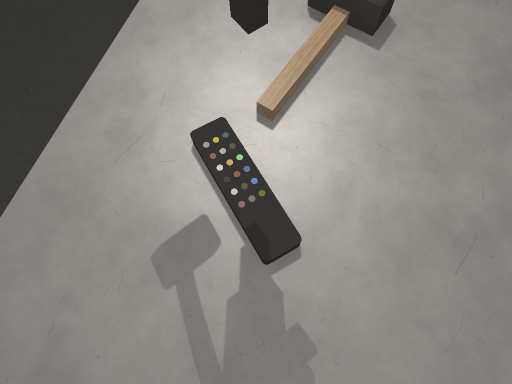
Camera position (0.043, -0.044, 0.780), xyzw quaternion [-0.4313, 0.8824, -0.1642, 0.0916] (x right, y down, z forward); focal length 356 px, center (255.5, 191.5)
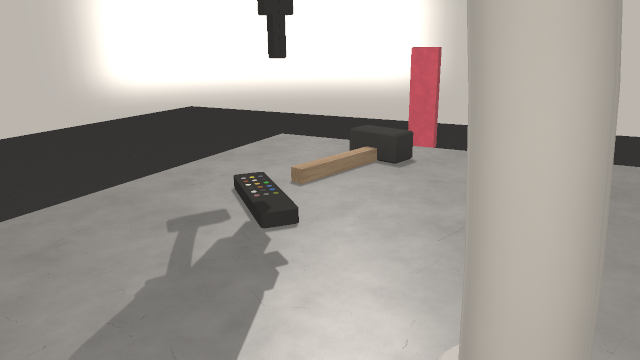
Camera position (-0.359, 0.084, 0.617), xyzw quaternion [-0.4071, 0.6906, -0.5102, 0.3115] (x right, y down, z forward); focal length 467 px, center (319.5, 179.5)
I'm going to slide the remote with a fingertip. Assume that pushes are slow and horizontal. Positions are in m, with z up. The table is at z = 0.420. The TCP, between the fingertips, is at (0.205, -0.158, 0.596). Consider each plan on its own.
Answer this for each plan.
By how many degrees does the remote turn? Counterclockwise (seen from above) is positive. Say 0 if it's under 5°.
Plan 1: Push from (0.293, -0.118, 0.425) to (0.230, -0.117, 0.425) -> 0
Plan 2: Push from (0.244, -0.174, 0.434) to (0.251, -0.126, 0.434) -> 15
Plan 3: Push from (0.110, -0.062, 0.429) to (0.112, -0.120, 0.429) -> 23
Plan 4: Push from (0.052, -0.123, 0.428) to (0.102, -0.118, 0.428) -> 0
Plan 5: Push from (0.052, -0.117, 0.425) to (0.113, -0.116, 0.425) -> 0
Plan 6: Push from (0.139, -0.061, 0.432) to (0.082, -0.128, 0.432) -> 26
